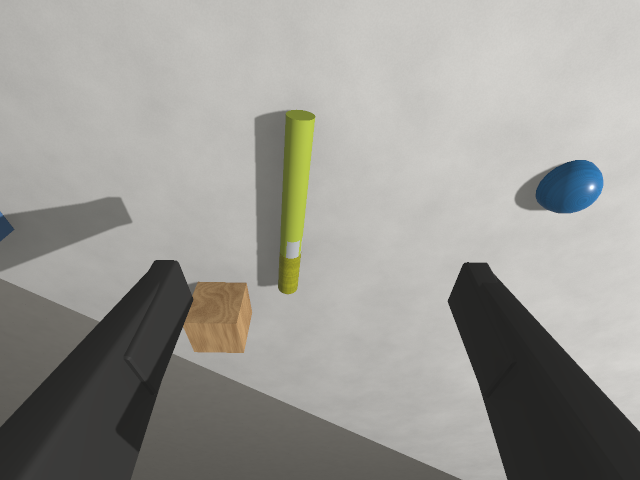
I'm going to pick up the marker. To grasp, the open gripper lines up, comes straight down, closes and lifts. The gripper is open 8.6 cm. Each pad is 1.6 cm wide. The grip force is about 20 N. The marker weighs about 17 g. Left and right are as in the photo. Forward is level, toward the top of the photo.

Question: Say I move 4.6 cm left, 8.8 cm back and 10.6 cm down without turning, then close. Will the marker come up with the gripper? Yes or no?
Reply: Yes

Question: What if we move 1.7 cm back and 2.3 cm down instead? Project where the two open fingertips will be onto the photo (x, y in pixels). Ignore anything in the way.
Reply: (216, 268) and (425, 269)

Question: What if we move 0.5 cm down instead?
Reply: (192, 269) and (449, 271)

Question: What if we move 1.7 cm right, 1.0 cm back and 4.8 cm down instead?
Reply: (265, 216) and (452, 218)

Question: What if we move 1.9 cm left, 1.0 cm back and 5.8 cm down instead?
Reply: (192, 204) and (370, 205)

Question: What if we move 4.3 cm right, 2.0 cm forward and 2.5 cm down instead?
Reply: (321, 188) and (574, 190)

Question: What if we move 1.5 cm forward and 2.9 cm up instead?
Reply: (126, 330) and (513, 333)
